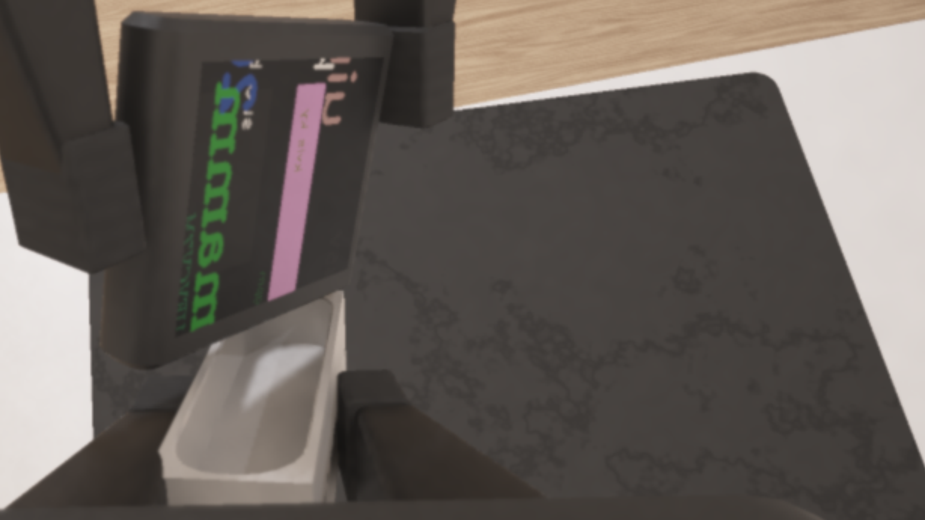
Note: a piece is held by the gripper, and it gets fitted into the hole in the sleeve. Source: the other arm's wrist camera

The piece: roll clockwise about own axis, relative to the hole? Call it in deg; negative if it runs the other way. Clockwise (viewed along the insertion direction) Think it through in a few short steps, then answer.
Across its leading end, its midline runs from (220, 307) to (261, 323)
Matched to the hole, that would run from (215, 310) to (265, 319)
So it's rolled about 27° clockwise
Answer: 27

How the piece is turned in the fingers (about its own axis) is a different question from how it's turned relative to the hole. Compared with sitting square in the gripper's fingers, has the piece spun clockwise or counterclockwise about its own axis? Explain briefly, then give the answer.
Across its leading end, its midline runs from (220, 307) to (261, 323)
Square in the fingers, that would run from (222, 306) to (259, 324)
So it's rolled about 7° counterclockwise
Answer: counterclockwise

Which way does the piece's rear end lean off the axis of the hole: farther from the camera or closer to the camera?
closer

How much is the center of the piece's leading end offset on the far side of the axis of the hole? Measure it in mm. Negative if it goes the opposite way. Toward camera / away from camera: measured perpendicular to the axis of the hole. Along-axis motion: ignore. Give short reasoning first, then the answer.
Leading end at (240, 315), hole at (266, 363)
Gap along the axis ≈ 5.2 mm
Pushed straight in, it lands at (242, 343)
Its miss has a component of 21.1 px farther from the camera
Scale that way ≈ 2.39 px/mm
Offset = 21.1 / 2.39 = 8.8 mm
Answer: 8.8

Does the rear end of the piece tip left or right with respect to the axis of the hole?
right

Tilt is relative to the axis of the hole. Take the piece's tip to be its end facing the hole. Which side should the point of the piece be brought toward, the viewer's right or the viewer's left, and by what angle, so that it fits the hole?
The viewer's right, 11°

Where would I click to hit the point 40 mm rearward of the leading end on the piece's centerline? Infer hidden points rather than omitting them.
(270, 76)

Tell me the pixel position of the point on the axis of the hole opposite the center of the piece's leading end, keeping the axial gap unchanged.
(264, 333)

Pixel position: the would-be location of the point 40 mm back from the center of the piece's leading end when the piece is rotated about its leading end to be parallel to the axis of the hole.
(223, 75)
